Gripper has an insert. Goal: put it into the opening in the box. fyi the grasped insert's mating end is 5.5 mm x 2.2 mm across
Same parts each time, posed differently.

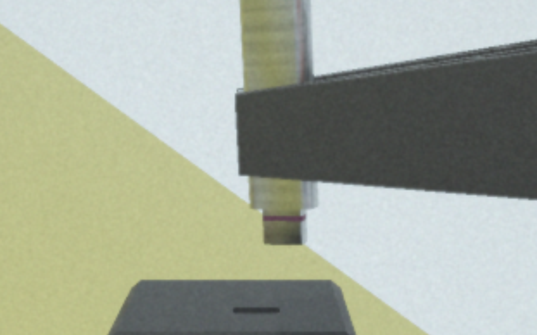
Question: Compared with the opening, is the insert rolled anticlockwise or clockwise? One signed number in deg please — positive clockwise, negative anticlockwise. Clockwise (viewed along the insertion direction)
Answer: 21
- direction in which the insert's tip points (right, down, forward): [0.05, 0.98, 0.17]

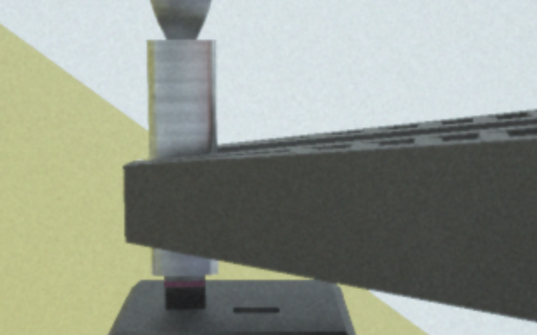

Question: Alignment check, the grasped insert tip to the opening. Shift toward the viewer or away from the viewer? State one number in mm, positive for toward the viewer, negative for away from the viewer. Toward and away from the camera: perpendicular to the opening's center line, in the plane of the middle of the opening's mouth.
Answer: 1.2

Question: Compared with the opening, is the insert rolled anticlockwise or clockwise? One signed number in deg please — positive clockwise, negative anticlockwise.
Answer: -6
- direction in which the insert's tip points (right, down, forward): [0.01, 0.98, 0.18]

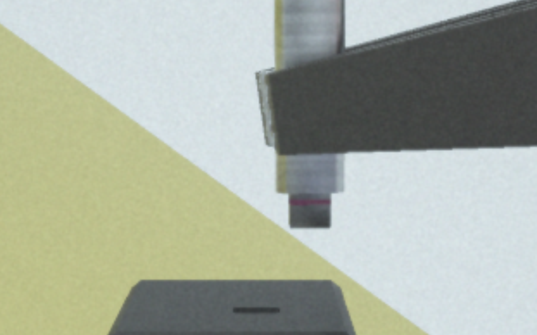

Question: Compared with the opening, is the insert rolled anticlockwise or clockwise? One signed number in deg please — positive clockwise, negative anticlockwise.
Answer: -2
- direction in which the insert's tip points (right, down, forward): [0.02, 0.98, 0.21]

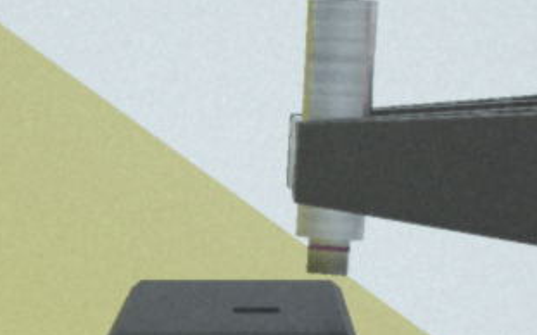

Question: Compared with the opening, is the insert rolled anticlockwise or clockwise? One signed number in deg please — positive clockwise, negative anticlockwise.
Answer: 11
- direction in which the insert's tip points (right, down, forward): [-0.04, 0.99, 0.14]
